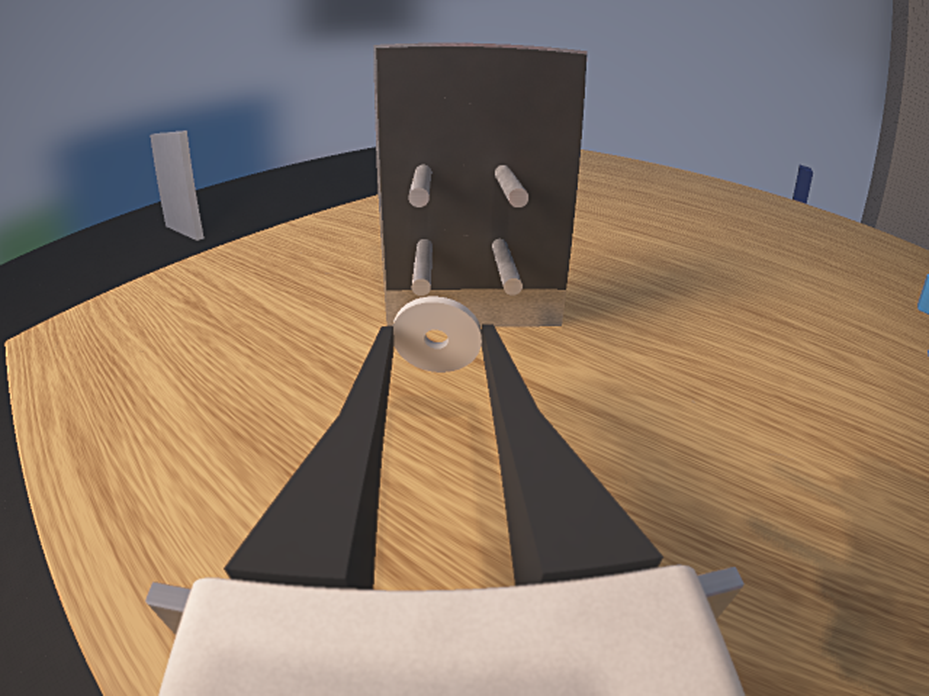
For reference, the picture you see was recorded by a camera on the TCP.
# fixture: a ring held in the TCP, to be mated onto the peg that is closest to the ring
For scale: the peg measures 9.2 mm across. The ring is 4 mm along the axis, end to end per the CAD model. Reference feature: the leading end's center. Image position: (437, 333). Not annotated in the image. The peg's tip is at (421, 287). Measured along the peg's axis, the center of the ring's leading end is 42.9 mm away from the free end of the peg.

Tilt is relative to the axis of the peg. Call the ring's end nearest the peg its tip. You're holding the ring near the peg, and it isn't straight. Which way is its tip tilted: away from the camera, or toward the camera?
toward

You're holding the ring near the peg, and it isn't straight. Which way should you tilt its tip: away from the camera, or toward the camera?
away

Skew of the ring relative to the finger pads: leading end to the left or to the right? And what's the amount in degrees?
Hard to tell from this view: somewhere between 0° and 34° right. I'd look again from closer, or from another side.
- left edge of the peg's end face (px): (411, 287)
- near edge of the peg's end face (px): (421, 278)
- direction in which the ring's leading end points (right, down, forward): [0.08, -0.64, 0.76]
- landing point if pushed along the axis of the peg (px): (437, 288)
